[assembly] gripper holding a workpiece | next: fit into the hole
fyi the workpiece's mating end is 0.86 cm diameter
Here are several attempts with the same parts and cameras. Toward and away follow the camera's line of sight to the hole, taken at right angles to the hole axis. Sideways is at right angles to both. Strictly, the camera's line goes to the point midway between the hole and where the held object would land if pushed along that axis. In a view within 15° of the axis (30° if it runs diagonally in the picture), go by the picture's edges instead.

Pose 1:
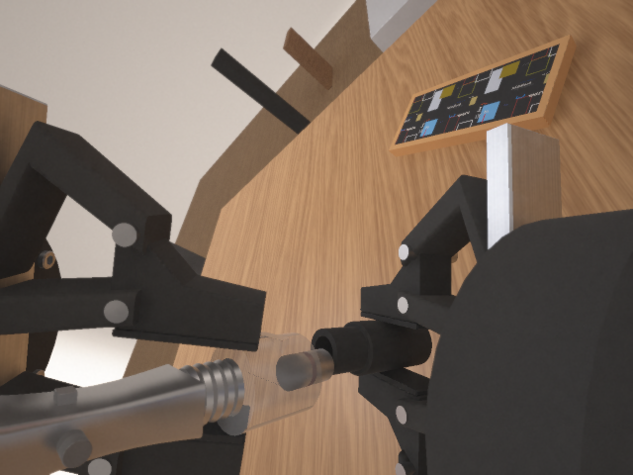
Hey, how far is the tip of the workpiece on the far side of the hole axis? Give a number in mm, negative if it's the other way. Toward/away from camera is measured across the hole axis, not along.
-2.0

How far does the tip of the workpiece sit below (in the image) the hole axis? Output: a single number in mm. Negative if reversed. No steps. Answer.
3.4

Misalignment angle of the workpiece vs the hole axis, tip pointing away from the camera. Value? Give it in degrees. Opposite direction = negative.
10

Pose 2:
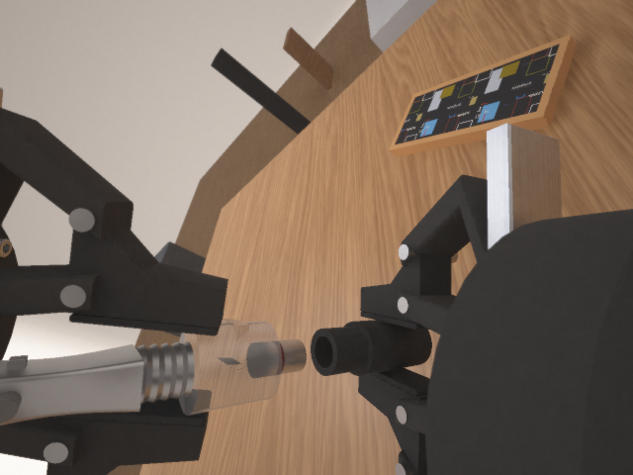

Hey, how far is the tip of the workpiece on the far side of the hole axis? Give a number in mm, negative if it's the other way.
0.0

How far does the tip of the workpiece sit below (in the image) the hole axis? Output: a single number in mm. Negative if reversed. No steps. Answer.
0.0

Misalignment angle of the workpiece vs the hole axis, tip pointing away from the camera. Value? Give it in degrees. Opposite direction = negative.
0

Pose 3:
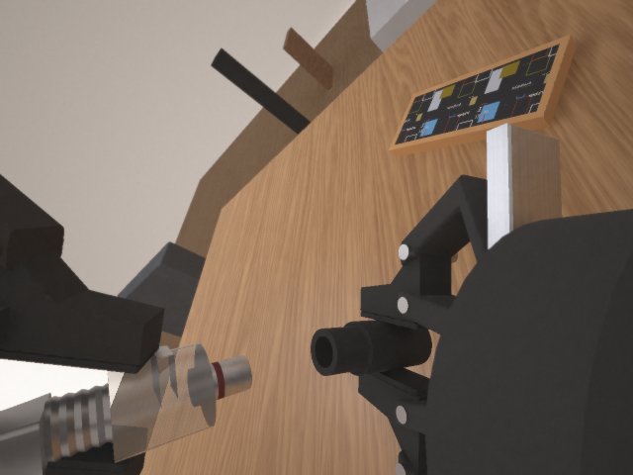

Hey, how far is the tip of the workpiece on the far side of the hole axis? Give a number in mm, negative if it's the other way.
2.6

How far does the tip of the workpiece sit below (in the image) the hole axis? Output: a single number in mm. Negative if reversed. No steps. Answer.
2.5

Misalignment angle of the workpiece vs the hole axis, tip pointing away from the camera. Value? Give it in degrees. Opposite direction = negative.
-5

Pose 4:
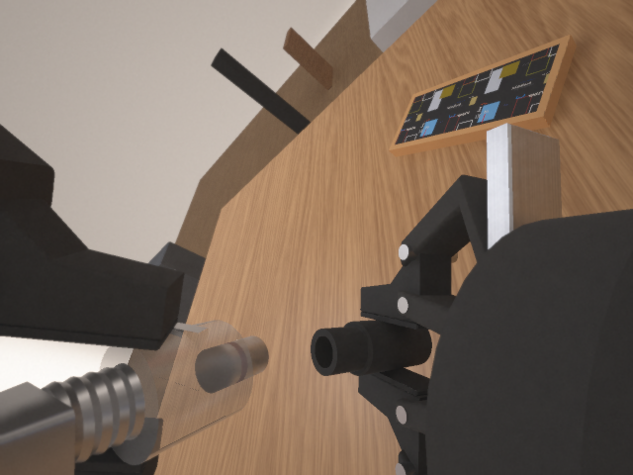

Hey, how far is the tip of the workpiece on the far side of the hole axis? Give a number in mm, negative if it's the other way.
-7.7

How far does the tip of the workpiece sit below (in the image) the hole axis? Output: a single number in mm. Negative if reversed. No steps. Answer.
-1.4

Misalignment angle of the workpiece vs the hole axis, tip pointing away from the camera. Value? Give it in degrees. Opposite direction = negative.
19
